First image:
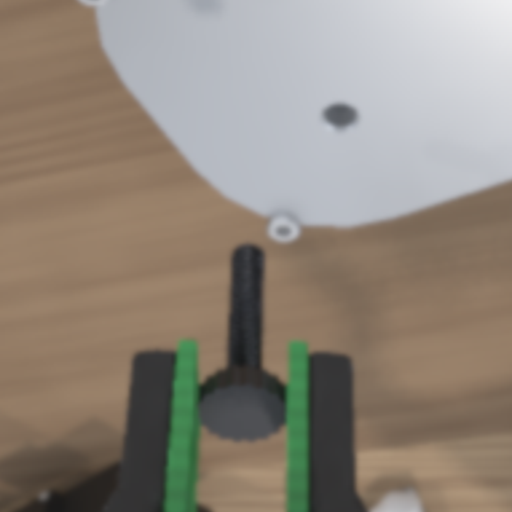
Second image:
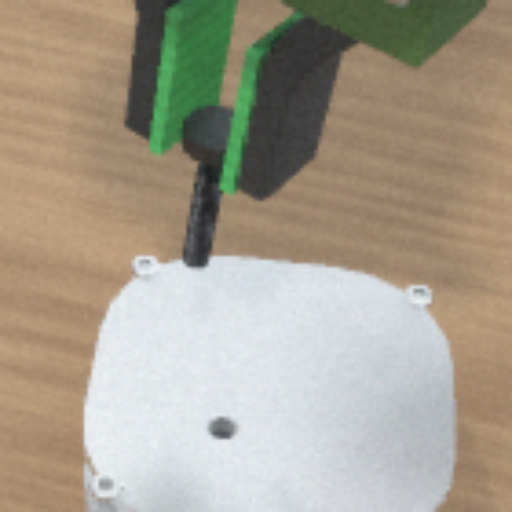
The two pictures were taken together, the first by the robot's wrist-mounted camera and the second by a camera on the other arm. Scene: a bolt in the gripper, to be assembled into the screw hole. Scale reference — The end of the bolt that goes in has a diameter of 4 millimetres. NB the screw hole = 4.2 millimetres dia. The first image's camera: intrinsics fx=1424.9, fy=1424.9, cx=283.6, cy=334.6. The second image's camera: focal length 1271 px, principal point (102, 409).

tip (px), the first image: (248, 254)
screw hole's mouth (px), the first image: (340, 117)
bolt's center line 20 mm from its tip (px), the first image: (243, 389)
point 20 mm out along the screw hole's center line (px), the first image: (335, 234)
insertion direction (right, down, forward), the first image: [0.05, -0.79, 0.61]
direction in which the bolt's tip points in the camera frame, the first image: [0.01, -0.74, 0.67]
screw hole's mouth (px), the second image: (222, 426)
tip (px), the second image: (195, 260)
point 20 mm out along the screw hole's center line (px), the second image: (233, 340)
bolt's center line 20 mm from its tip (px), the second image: (216, 148)
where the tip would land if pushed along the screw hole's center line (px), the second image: (185, 381)
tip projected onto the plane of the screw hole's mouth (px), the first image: (263, 92)
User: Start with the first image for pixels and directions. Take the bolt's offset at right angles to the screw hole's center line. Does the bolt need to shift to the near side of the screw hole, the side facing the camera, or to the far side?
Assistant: far
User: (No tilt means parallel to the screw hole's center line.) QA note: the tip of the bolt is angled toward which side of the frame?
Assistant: Left
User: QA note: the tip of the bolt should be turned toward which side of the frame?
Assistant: Right
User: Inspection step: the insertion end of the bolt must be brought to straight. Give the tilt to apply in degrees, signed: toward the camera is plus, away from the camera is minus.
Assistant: 4°
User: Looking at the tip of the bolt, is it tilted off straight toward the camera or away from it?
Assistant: Away
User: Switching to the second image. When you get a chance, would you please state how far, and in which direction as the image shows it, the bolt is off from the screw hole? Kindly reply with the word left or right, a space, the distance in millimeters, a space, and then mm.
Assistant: left 6.6 mm
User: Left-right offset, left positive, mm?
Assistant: 6.6 mm
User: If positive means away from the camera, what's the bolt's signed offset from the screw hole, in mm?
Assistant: +8.2 mm
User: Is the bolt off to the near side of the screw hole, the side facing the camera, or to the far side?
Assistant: far
